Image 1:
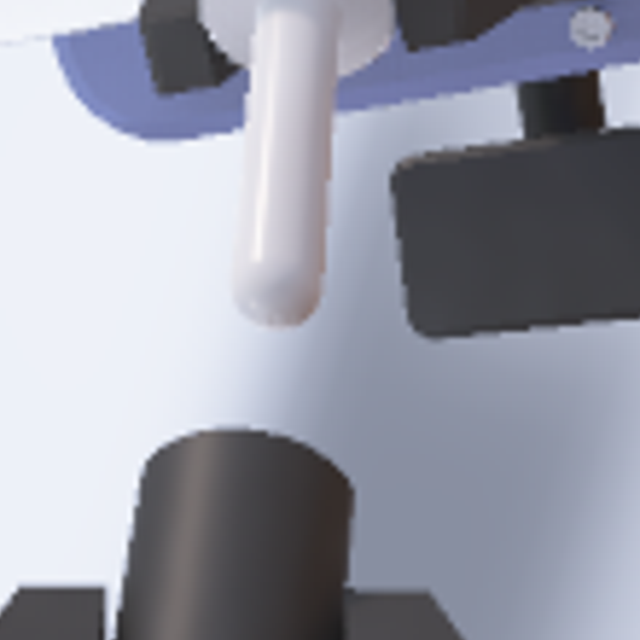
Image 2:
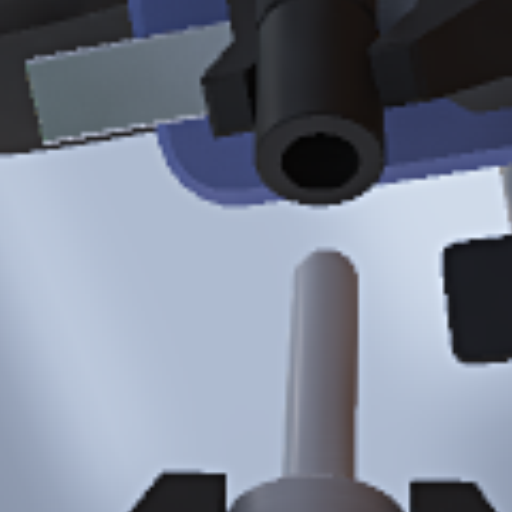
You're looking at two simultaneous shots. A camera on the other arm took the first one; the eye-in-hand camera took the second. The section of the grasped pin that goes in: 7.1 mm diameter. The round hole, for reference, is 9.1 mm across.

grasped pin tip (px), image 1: [273, 320]
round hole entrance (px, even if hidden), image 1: [247, 487]
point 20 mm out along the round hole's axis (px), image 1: [276, 267]
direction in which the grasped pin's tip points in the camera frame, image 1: [-0.08, 0.75, -0.65]
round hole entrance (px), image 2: [320, 162]
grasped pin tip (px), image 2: [326, 258]
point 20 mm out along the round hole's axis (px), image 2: [322, 294]
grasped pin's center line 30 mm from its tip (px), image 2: [318, 494]
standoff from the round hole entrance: 14 mm
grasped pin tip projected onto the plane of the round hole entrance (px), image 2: [324, 165]
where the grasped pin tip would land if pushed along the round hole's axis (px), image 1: [252, 483]

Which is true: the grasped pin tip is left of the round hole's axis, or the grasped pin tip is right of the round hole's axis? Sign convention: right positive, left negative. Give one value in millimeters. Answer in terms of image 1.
0

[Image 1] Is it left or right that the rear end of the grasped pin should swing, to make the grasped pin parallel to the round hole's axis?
right

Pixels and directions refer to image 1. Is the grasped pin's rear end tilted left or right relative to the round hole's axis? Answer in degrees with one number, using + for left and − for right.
+2

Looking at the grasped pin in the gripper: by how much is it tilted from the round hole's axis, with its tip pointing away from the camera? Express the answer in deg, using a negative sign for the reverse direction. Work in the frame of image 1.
-1

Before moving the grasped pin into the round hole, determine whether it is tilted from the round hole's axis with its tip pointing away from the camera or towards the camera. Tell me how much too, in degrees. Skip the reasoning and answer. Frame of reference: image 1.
towards, 1°

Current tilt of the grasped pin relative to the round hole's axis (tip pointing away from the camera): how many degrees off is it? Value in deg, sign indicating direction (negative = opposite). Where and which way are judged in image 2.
0

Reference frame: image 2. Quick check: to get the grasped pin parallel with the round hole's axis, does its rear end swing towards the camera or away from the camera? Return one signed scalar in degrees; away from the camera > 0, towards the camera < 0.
0
